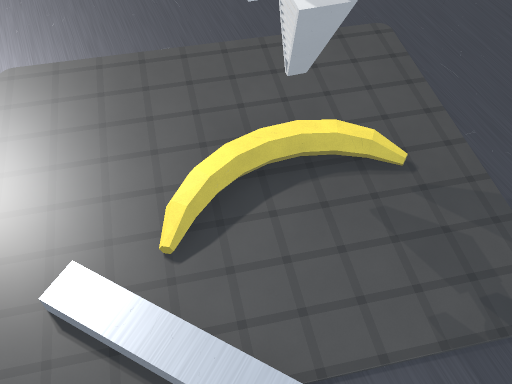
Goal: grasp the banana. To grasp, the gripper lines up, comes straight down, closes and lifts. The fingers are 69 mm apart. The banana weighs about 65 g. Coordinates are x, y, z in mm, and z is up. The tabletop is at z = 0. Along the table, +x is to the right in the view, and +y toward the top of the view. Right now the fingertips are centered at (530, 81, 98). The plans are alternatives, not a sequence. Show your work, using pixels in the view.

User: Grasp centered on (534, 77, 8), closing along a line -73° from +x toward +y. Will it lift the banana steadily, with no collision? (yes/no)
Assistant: Open fingertips: (260, 114) and (291, 183)
Their height above the table: 8 mm
Way in: clear.
The fingers overlap it by 15 mm from their tips.
Width at the pads: 25 mm
Once gripped, the pads press on it head-on.
Weight: about 65 g
Center of mass: (270, 158), 13 mm horizontally from the middle of where it's gripped
The pads can hold that.
Answer: yes

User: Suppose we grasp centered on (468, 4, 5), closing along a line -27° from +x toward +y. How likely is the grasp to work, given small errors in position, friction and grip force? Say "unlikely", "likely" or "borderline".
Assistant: Open fingertips: (124, 215) and (219, 258)
Their height above the table: 5 mm
Way in: clear.
The fingers overlap it by 9 mm from their tips.
Width at the pads: 15 mm
Once gripped, the pads press on it about 15° from head-on.
Weight: about 65 g
Center of mass: (270, 158), 86 mm horizontally from the middle of where it's gripped
The pads can hold that.
Answer: likely

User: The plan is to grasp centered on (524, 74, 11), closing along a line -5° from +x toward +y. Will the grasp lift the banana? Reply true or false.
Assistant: Open fingertips: (212, 143) and (311, 149)
Their height above the table: 11 mm
Way in: a finger hits the banana at (313, 133).
Answer: false

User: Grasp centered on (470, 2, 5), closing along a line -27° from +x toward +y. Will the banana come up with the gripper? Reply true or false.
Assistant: Open fingertips: (127, 217) and (222, 261)
Their height above the table: 5 mm
Way in: clear.
The fingers overlap it by 9 mm from their tips.
Width at the pads: 15 mm
Once gripped, the pads press on it about 15° from head-on.
Weight: about 65 g
Center of mass: (270, 158), 87 mm horizontally from the middle of where it's gripped
The pads can hold that.
Answer: true
